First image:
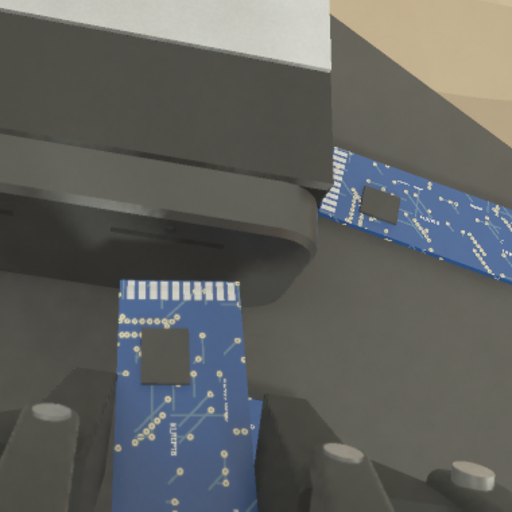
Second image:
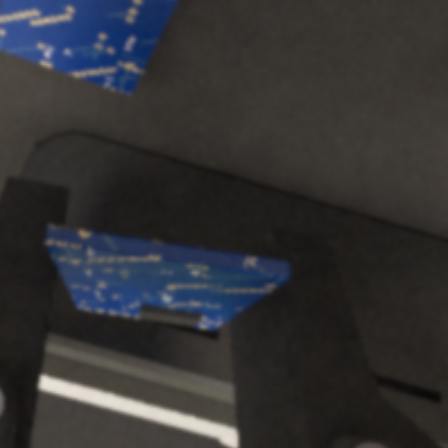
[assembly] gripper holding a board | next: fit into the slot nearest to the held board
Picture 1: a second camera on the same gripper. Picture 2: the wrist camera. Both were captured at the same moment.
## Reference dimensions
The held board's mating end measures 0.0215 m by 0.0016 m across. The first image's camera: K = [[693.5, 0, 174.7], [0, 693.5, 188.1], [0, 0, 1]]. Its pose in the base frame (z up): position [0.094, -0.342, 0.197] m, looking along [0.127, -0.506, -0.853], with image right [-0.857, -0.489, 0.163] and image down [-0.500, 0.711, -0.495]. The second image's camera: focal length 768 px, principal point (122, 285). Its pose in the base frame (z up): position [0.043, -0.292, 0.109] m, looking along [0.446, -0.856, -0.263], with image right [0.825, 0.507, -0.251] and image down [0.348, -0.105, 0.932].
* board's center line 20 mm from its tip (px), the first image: (181, 388)
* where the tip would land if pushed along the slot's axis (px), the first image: (183, 235)
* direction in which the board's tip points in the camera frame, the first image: [-0.02, -0.79, 0.61]
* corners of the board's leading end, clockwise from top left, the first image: (120, 279), (238, 280), (237, 285), (120, 283)
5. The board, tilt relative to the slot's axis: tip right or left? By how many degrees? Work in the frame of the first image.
left, 6.0°
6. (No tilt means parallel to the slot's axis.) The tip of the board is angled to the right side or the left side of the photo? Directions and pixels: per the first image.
It is angled to the left side.
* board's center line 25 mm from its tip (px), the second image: (153, 293)
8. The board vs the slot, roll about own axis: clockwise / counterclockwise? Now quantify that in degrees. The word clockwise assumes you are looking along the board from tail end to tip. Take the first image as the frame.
counterclockwise, 6.3°
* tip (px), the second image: (146, 314)
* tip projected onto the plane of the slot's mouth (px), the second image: (138, 325)
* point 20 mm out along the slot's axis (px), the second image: (180, 290)
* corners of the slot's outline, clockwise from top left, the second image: (96, 294), (220, 329), (217, 341), (93, 305)
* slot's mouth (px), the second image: (157, 317)
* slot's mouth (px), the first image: (167, 238)
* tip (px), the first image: (179, 282)
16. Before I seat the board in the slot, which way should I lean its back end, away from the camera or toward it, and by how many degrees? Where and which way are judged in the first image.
Away from the camera, by 6.9 degrees.
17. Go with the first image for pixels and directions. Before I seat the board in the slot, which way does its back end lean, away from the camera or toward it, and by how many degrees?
Toward the camera, by 6.9 degrees.
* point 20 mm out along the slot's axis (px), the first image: (156, 339)
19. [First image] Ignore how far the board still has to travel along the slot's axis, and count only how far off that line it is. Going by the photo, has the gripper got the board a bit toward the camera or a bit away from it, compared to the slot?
A bit toward the camera, 1.9 mm.
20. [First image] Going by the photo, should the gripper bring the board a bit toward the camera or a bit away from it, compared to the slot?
A bit away from the camera, 1.9 mm.
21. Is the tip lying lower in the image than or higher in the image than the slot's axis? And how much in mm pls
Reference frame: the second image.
lower, 1.4 mm
